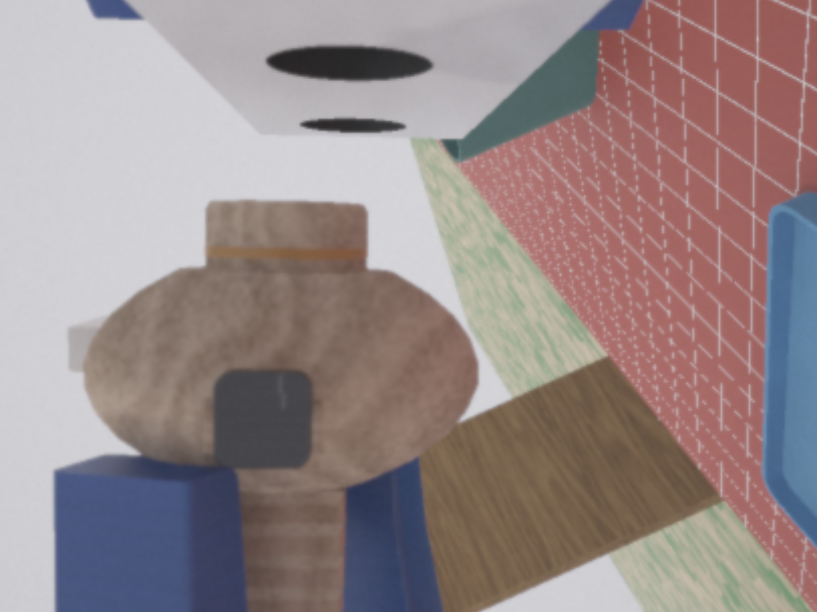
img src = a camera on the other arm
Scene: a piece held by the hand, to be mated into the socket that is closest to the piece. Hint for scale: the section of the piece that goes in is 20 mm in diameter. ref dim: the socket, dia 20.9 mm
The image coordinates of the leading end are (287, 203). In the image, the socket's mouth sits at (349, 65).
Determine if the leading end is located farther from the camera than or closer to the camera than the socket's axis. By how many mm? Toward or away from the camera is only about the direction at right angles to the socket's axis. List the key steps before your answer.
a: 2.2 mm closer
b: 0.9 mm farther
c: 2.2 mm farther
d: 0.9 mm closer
Leading end at (287, 203), socket at (349, 65)
Gap along the axis ≈ 17.3 mm
Pushed straight in, it lands at (288, 59)
Its miss has a component of 3.8 px closer to the camera
Scale that way ≈ 1.75 px/mm
Offset = 3.8 / 1.75 = 2.2 mm
So: a
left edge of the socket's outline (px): (265, 62)
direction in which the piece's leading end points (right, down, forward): [0.02, -1.00, -0.09]
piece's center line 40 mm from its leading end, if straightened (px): (285, 519)
